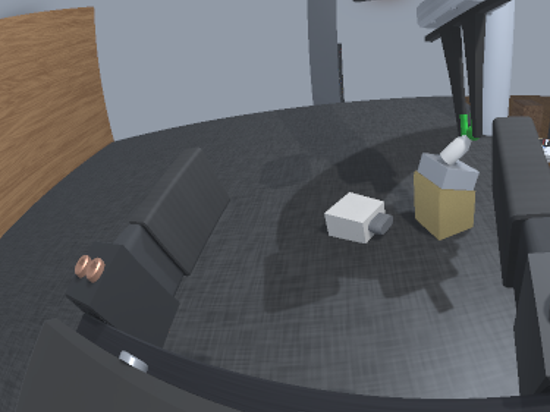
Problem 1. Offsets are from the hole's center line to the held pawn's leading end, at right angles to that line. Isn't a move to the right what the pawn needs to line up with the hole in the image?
Yes
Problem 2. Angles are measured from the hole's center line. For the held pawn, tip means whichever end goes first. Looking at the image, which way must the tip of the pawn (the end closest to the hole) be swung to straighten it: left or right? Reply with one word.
right
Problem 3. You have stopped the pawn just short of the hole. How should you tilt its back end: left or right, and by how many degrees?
Left, 28°
